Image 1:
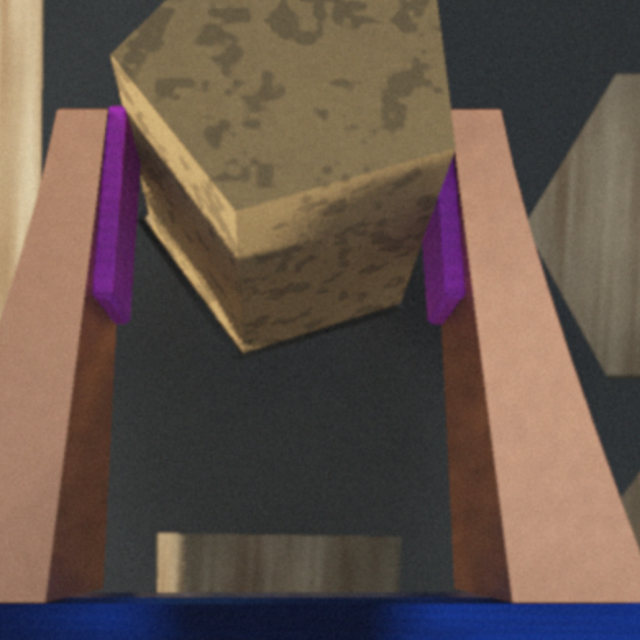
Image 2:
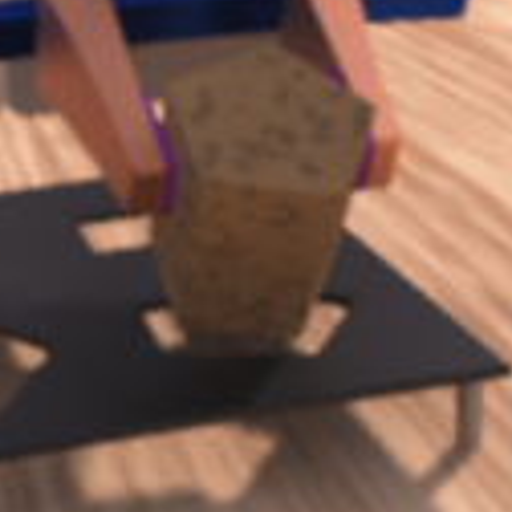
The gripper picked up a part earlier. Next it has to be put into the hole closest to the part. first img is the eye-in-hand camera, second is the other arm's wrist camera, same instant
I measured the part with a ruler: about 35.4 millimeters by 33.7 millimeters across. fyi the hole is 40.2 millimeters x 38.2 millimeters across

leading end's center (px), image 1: (286, 228)
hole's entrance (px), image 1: (284, 221)
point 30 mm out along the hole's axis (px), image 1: (287, 250)
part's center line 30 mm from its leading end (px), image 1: (292, 109)
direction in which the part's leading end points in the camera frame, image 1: [-0.01, 0.52, 0.85]
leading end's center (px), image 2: (241, 268)
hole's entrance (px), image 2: (244, 316)
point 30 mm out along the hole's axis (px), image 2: (238, 162)
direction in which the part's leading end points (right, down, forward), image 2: [-0.10, 0.44, 0.89]
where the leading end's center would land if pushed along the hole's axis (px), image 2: (243, 316)
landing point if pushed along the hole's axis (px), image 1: (285, 221)
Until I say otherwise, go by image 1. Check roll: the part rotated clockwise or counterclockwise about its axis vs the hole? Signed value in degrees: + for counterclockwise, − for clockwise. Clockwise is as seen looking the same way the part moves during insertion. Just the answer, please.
+1
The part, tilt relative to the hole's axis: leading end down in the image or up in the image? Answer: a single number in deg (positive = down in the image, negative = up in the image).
+33
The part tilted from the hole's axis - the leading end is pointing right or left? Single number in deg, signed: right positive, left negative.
-1
